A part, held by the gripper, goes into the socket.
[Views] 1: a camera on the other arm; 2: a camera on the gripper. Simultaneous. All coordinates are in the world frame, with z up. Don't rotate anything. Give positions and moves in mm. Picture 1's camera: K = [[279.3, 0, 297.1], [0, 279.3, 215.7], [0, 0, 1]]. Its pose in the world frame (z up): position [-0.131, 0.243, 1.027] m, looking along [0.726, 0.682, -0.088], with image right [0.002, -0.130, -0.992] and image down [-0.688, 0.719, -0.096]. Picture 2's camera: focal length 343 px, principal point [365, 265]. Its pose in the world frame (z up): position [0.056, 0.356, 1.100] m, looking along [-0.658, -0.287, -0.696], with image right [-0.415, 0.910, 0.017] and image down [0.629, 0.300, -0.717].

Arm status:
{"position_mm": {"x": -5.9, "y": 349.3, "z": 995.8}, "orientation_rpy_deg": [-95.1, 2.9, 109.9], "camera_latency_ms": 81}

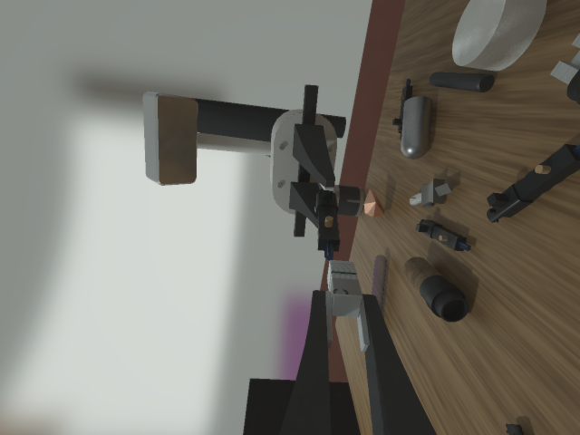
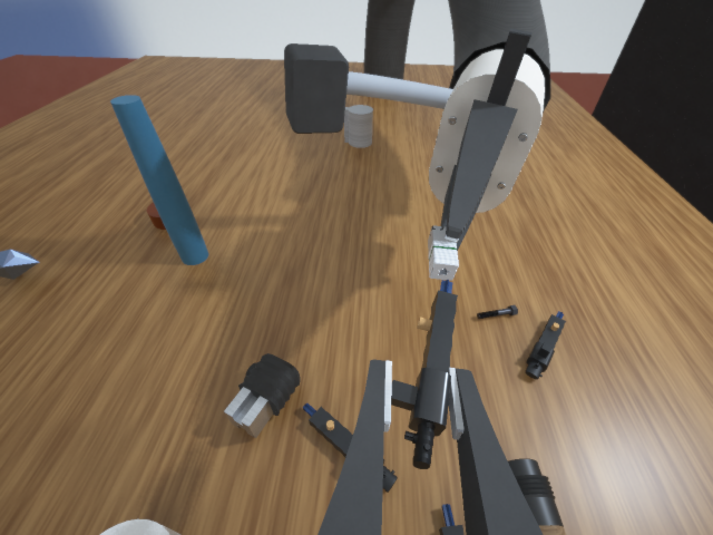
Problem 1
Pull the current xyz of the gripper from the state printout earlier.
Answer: {"x": -5.9, "y": 349.3, "z": 995.8}

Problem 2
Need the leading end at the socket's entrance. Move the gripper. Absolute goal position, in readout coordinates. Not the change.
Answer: {"x": -15.0, "y": 346.2, "z": 992.1}
